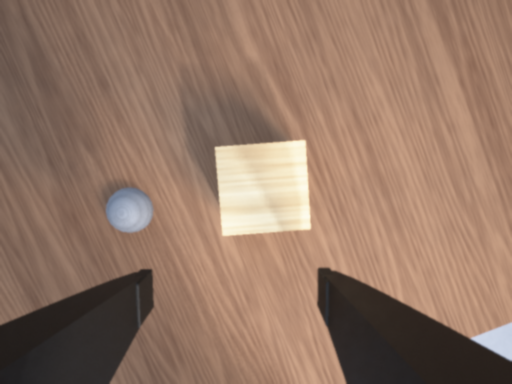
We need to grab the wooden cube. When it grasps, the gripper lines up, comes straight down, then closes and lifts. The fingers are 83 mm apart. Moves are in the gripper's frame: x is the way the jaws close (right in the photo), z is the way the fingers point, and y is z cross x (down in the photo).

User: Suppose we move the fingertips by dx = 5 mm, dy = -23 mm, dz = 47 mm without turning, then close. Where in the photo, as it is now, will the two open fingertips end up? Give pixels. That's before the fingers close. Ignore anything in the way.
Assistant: (181, 225) and (311, 224)

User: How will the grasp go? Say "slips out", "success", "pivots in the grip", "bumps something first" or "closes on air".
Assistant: success
